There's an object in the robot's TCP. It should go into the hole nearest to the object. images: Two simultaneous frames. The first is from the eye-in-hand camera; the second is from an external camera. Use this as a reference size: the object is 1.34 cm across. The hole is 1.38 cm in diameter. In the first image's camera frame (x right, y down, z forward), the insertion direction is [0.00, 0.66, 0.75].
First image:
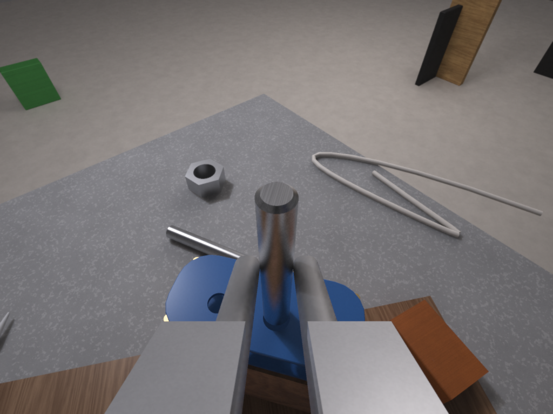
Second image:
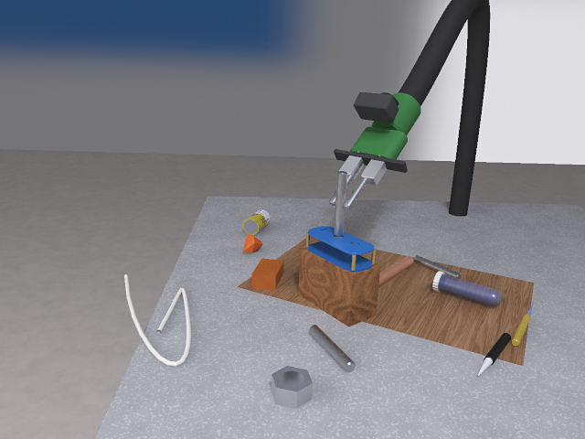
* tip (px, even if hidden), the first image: (276, 313)
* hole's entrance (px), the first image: (276, 317)
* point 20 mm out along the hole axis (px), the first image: (276, 300)
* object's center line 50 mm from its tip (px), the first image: (276, 262)
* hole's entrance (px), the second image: (338, 236)
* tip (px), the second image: (338, 235)
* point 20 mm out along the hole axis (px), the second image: (339, 222)
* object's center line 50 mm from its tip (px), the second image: (340, 200)
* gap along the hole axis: 2.1 mm
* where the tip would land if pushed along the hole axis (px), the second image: (338, 236)
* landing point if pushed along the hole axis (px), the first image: (276, 315)
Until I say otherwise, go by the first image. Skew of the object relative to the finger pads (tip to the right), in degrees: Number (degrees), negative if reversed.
0
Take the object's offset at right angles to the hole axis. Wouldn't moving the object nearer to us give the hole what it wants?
Yes
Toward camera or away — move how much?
1.2 mm toward the camera.
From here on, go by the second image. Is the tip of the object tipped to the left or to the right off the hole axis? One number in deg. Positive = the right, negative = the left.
0
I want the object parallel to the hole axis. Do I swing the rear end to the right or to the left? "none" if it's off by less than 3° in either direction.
none
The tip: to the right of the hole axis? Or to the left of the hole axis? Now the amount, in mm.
left, 0.6 mm
